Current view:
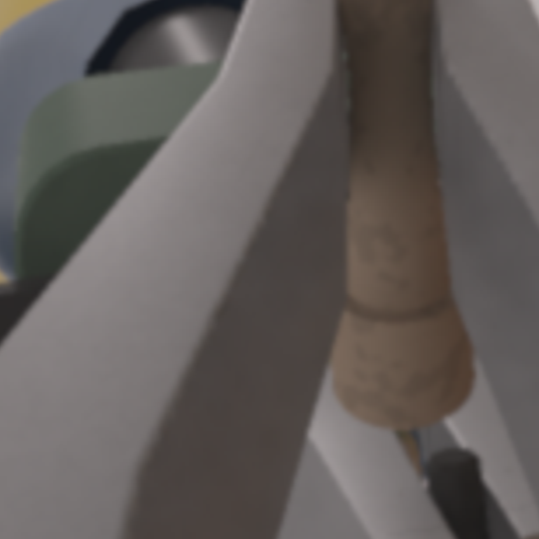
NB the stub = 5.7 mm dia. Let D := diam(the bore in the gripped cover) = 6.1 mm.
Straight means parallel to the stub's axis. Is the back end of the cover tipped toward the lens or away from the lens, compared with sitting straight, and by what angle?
Toward the lens, 23.3°
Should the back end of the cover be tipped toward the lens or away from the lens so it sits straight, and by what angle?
Away from the lens, 23.3°
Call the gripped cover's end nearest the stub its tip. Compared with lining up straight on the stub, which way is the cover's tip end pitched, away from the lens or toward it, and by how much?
Away from the lens, 23.3°
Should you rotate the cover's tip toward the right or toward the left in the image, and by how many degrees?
Toward the right, 3.2°
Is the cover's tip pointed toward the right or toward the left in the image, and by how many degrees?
Toward the left, 3.2°
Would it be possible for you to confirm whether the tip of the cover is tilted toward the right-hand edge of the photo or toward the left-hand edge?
It is tilted toward the left-hand edge.
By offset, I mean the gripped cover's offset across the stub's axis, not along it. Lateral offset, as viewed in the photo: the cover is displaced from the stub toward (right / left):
Left
